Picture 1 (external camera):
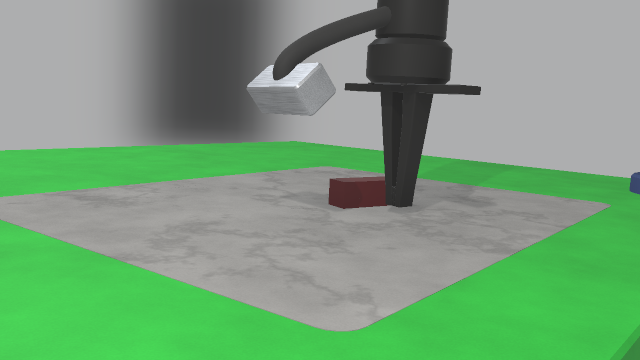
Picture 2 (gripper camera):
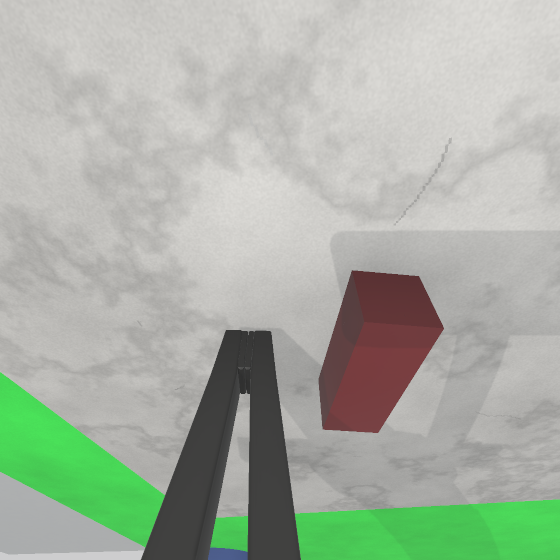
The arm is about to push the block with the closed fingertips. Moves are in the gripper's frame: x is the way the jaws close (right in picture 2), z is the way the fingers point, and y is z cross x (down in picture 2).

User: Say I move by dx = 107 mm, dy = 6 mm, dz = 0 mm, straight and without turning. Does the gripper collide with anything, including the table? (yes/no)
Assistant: yes
